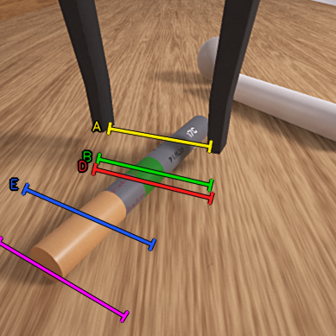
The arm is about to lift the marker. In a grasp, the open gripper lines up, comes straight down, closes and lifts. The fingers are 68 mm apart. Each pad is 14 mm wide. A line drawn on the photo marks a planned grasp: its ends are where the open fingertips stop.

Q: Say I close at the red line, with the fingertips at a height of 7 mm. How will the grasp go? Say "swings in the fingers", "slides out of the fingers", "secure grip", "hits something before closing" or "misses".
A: secure grip
